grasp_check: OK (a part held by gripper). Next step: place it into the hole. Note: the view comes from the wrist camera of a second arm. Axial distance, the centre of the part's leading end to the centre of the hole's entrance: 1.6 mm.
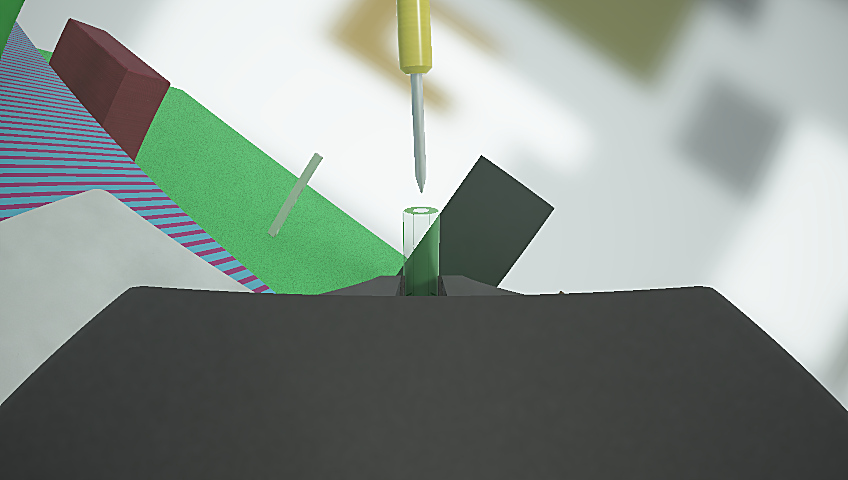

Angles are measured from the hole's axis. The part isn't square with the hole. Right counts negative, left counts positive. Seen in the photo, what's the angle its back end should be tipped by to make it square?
-2°
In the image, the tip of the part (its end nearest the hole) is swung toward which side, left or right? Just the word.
right
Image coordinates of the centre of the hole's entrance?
[421, 210]
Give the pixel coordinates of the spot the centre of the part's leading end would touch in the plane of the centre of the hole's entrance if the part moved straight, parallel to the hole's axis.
[421, 198]
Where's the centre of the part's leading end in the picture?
[421, 193]
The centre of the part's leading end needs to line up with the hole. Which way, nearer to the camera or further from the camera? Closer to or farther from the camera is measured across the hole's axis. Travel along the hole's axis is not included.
Nearer
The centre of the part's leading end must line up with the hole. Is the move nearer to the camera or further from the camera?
Nearer
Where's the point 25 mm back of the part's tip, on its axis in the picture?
[418, 114]
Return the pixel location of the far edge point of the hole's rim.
[421, 208]
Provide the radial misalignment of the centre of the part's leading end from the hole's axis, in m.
0.0160
